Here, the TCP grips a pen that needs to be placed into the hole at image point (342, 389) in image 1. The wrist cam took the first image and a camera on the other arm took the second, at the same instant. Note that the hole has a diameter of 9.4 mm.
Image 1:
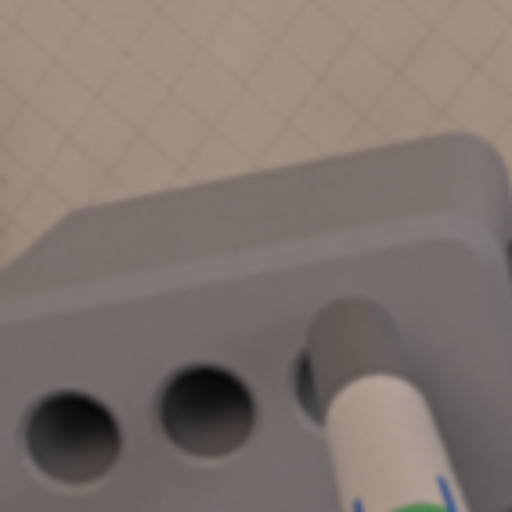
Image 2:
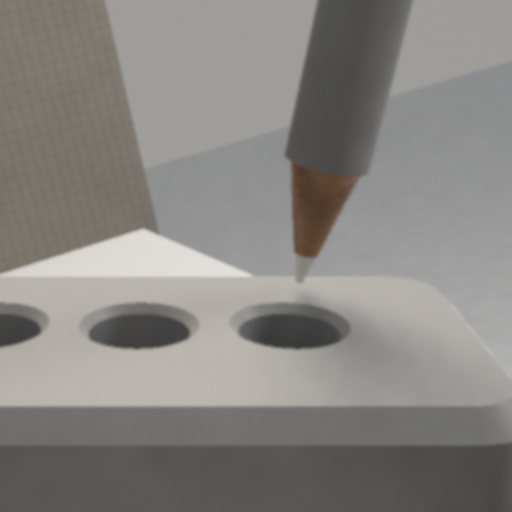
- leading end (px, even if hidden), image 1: [341, 303]
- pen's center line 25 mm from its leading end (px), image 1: [365, 383]
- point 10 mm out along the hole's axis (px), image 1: [332, 420]
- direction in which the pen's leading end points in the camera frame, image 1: [-0.16, -0.29, 0.94]
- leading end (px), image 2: [299, 281]
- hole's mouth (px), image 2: [289, 324]
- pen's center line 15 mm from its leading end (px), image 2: [332, 138]
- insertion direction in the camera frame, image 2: [0.00, 0.95, 0.30]
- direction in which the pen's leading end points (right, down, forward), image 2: [-0.16, 0.92, 0.35]
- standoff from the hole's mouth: 1.0 mm
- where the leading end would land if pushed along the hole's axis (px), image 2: [298, 291]
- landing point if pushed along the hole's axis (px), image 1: [342, 301]
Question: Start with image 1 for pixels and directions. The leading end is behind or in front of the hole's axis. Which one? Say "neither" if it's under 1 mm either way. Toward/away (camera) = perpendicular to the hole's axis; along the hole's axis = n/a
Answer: in front
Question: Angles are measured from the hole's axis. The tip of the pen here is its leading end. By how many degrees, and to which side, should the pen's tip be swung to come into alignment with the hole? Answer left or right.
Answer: 10 degrees, right
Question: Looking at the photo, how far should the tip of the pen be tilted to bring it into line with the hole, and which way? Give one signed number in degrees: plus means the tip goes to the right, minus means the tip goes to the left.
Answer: 10°
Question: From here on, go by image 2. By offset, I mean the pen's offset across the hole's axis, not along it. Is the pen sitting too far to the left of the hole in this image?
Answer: No
